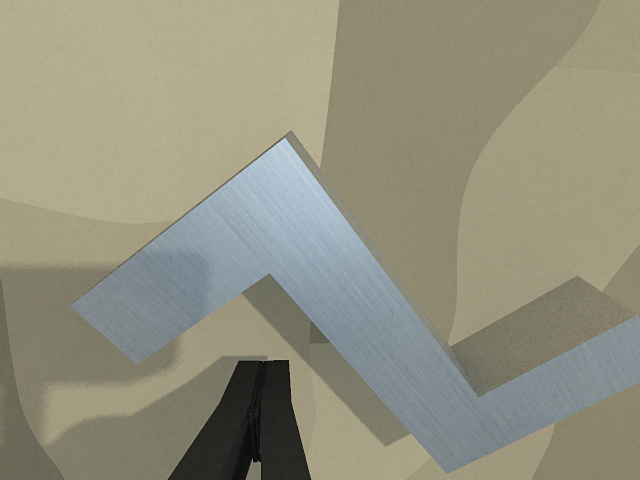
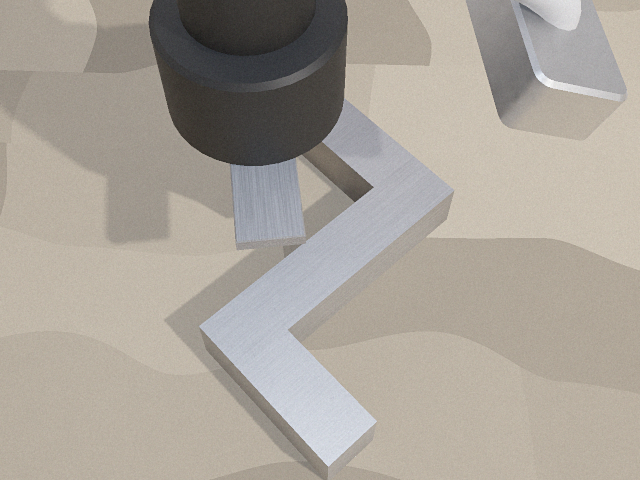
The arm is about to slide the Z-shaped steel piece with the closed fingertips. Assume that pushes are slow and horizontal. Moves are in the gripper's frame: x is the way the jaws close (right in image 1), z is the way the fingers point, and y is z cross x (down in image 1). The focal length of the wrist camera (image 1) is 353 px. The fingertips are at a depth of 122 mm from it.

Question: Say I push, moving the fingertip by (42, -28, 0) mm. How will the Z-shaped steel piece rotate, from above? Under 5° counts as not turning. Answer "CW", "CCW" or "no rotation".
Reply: no rotation

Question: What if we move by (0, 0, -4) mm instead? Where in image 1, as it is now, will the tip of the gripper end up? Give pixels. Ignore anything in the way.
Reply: (263, 392)

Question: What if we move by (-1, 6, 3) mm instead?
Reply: (264, 389)

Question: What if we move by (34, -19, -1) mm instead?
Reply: (366, 336)

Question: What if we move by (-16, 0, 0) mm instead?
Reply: (219, 383)
